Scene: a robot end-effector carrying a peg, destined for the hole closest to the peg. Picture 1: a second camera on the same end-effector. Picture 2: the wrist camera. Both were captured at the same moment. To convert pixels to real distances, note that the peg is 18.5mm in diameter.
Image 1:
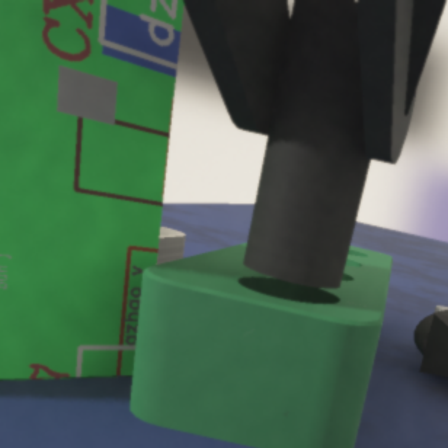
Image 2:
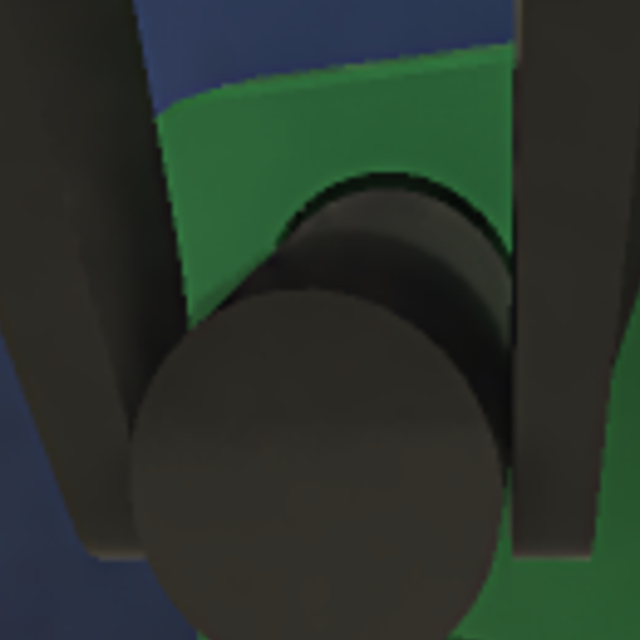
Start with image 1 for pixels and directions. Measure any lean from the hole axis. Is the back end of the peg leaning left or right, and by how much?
Right, 2°
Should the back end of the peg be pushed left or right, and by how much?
Left, 2°
